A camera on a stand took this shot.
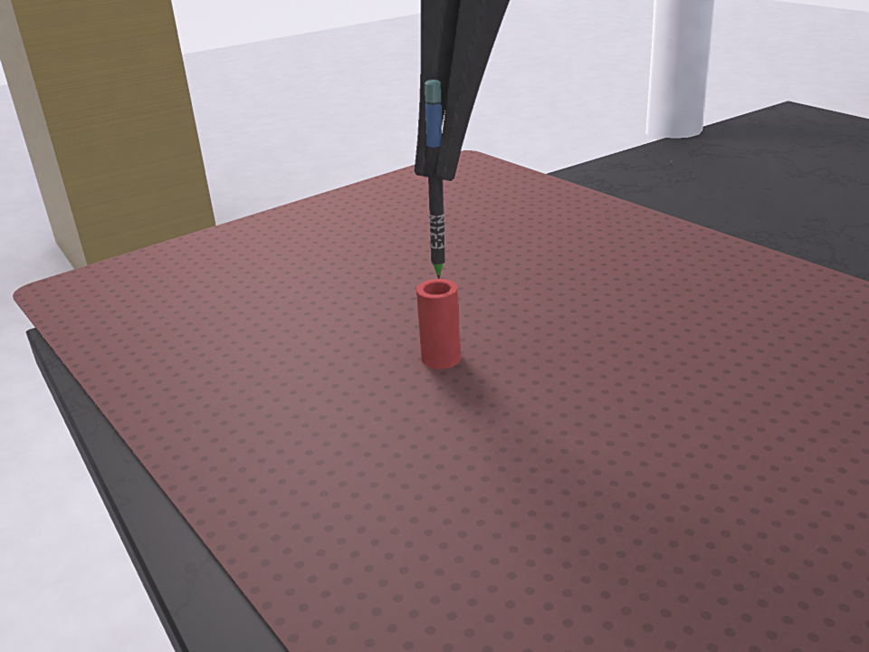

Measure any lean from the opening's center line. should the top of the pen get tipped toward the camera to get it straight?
yes
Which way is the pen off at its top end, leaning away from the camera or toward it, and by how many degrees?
Away from the camera, 2°
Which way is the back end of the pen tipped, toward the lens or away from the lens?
Away from the lens
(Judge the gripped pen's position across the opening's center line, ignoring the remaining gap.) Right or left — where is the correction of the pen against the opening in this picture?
Left
